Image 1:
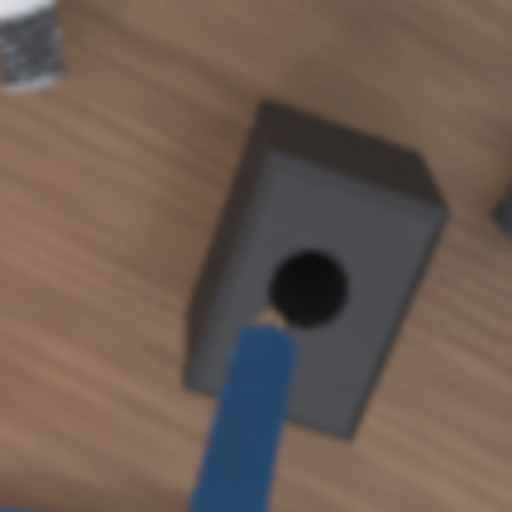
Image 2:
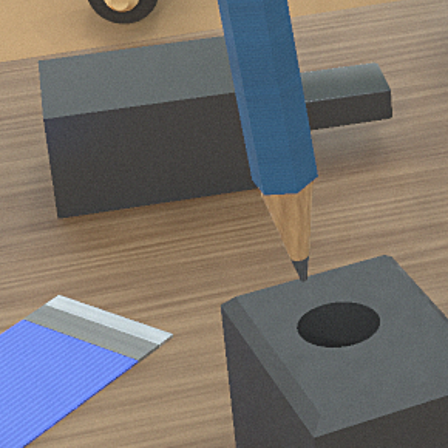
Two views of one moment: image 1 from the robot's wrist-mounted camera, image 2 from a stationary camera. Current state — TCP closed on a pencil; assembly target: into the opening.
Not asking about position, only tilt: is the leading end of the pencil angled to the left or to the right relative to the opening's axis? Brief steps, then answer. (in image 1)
Leading end at (272, 311)
50 mm back along its center line: (242, 441)
If it were straight, that would be at (286, 439)
The difference has a component of 43.8 px to the left
At about 8.34 px/mm, that's 43.8 / 8.34 = 5.3 mm
Its rear end leans asin(5.3 / 50) = 6° that way, so its leading end points to the right
So: Right
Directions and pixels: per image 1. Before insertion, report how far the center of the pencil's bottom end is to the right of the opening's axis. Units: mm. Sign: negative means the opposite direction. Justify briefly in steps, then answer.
Leading end at (272, 311), opening at (308, 289)
Gap along the axis ≈ 10.5 mm
Pushed straight in, it lands at (270, 290)
Its miss has a component of 38.5 px to the left
Scale that way ≈ 6.62 px/mm
Offset = 38.5 / 6.62 = 5.8 mm
So: -5.8
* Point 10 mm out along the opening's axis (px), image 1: (312, 309)
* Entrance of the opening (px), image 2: (338, 324)
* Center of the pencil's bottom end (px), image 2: (303, 279)
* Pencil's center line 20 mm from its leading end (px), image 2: (282, 164)
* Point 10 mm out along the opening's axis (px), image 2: (334, 266)
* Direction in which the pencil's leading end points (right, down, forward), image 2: [0.11, 0.88, 0.47]
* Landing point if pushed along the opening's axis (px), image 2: (309, 340)
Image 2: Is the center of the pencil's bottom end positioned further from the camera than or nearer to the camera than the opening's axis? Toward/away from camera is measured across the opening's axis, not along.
Nearer
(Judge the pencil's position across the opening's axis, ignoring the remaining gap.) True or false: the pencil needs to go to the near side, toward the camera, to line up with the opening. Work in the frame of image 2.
False
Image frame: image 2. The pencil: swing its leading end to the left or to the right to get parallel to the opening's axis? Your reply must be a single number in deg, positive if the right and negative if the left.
-4
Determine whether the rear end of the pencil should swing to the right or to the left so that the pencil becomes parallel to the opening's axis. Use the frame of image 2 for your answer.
Right
